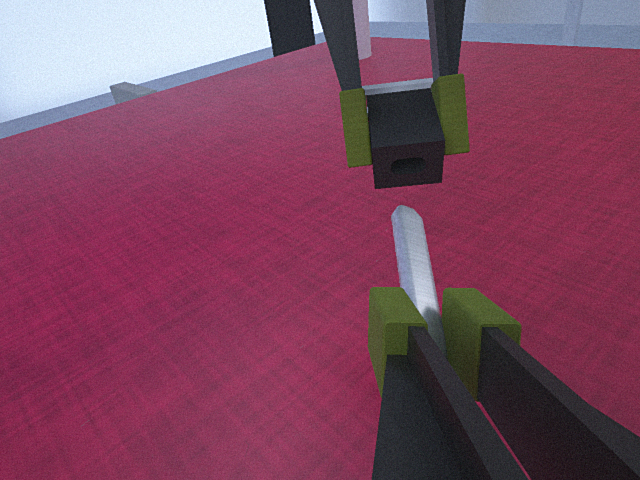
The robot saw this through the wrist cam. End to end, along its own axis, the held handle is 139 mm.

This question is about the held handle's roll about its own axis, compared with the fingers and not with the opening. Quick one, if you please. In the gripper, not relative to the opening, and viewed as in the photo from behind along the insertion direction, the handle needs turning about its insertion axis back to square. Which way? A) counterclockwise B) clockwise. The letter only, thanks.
A
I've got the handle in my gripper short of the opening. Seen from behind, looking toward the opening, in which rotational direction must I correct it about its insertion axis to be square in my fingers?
Counter-clockwise
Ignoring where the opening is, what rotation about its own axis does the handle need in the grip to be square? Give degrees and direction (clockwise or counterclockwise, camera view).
23° counterclockwise
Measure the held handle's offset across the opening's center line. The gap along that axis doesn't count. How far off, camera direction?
4 mm too close to the camera.
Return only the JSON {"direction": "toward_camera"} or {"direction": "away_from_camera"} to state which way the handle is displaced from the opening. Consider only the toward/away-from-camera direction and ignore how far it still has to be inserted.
{"direction": "toward_camera"}
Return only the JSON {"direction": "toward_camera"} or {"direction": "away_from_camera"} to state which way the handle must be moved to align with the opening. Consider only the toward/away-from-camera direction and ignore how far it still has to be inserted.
{"direction": "away_from_camera"}
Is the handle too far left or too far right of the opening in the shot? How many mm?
Left, 4 mm
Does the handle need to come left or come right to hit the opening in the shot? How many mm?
Right, 4 mm
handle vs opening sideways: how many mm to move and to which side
4 mm, right
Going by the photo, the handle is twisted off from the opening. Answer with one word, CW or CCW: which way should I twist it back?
CCW
